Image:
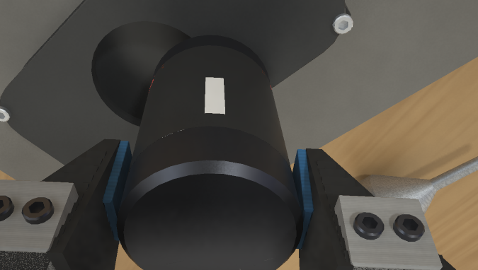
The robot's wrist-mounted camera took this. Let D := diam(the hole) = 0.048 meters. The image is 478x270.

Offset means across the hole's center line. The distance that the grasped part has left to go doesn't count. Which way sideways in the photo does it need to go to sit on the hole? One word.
left

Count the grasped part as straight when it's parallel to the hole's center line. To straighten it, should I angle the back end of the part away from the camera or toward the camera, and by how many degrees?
Away from the camera, 4 degrees

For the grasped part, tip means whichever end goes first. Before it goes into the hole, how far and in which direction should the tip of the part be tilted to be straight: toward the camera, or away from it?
4° toward the camera

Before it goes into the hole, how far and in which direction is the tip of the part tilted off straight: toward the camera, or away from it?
4° away from the camera

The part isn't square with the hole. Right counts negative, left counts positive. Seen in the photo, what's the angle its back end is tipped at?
-3°

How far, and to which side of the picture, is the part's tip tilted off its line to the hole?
3° to the left
